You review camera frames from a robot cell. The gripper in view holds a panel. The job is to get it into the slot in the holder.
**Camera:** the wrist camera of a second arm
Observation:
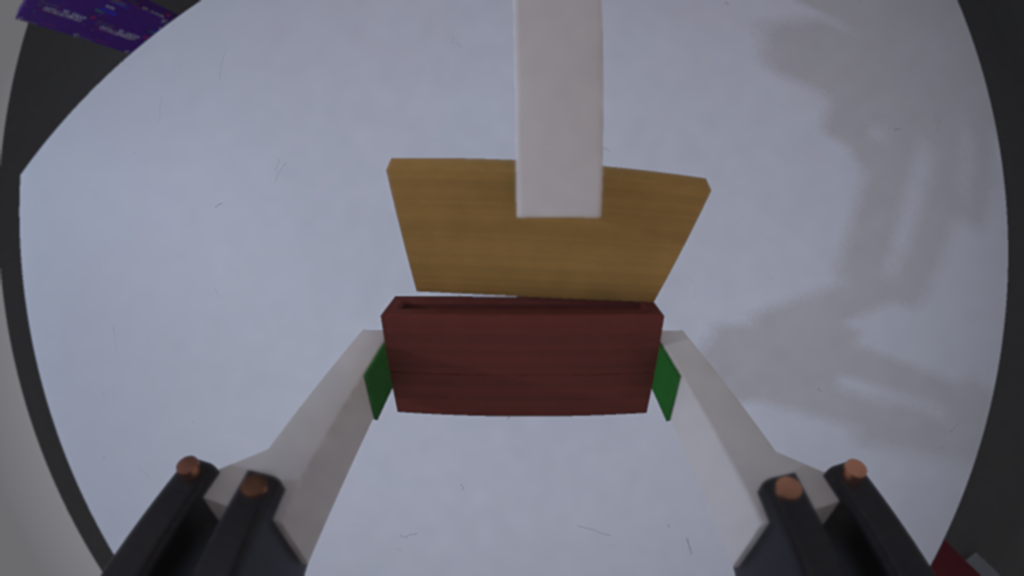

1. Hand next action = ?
Swing the panel's rear end 3.7 deg left and 33.4 deg away from the camera, pivoting on its leading end. Move the panel 3.5 mm left and 2.3 mm towards the camera. Then guide it straight in.
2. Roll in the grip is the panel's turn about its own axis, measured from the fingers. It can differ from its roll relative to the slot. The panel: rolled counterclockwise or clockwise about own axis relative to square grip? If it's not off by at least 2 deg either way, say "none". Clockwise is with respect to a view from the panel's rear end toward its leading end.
none
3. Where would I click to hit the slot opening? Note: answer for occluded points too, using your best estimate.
(522, 304)
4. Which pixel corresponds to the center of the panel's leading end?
(537, 291)
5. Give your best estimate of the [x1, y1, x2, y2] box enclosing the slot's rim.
[399, 301, 645, 307]
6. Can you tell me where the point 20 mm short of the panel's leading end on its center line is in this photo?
(546, 233)
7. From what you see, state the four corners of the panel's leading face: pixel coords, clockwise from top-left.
(419, 280), (651, 291), (653, 302), (416, 292)
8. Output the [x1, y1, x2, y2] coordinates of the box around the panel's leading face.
[416, 280, 653, 302]
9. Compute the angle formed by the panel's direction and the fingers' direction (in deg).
33.6 deg
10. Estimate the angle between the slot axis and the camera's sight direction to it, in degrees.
66.6 deg
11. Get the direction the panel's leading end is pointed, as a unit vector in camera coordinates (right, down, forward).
[-0.03, 0.58, 0.81]
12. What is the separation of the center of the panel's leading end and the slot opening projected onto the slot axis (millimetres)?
2.4 mm
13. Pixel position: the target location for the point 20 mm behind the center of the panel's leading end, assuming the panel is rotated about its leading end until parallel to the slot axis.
(538, 207)
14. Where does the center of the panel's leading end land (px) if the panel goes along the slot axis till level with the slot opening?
(537, 301)
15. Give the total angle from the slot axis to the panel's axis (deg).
33.5 deg
